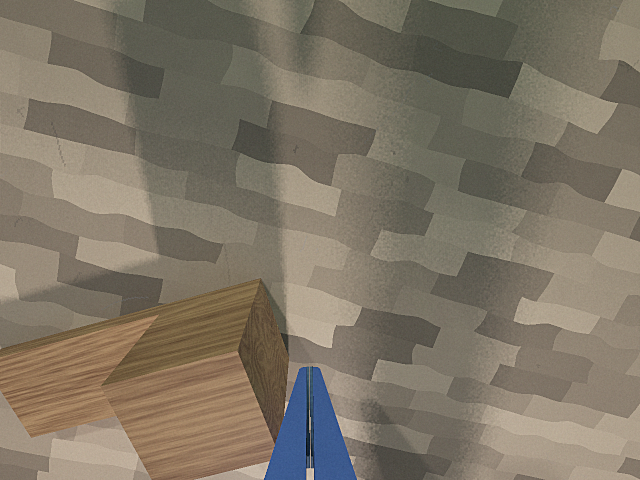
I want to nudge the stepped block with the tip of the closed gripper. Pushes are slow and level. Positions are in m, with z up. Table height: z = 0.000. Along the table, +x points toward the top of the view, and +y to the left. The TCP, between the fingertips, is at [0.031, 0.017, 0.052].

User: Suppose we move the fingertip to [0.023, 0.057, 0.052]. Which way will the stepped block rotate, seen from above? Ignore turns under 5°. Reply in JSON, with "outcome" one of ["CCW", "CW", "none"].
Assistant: {"outcome": "none"}

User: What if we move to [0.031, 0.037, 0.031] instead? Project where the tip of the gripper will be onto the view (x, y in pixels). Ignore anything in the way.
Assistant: [266, 343]
